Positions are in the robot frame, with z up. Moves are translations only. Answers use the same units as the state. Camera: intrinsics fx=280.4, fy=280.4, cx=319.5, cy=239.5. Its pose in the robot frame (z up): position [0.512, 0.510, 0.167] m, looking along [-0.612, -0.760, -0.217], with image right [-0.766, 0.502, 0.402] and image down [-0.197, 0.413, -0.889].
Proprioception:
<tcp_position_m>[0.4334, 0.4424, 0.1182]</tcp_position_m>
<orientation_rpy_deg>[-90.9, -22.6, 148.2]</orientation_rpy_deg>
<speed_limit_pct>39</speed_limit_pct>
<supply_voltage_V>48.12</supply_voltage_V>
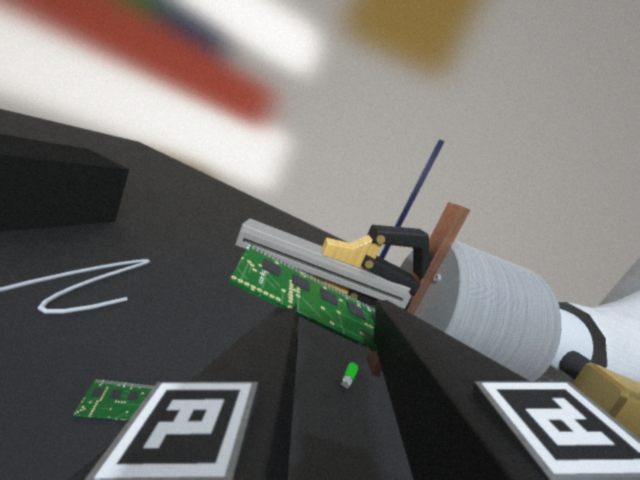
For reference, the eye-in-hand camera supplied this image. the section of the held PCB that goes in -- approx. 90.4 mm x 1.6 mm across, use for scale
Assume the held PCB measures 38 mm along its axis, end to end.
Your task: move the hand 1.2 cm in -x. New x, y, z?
[0.4214, 0.4424, 0.1182]
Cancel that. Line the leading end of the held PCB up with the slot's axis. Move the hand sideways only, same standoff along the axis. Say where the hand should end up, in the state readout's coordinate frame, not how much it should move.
[0.4377, 0.4396, 0.1205]
